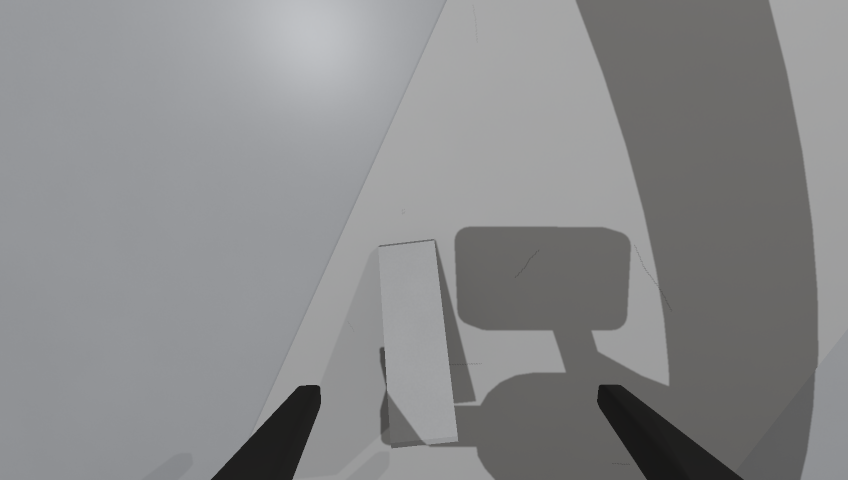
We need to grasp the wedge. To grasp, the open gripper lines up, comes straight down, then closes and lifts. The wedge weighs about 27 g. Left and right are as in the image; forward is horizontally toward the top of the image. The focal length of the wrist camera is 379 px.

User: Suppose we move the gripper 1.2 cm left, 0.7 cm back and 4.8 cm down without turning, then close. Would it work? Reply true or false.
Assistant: true

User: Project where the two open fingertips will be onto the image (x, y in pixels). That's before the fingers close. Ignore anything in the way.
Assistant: (322, 337) and (511, 336)

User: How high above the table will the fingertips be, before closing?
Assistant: 0.7 cm

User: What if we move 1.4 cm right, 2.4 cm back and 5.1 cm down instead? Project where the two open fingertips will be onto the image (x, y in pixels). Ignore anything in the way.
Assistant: (390, 369) and (571, 368)

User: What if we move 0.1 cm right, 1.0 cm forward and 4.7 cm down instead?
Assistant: (352, 298) and (547, 298)

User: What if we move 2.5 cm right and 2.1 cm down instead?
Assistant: (412, 355) and (644, 355)
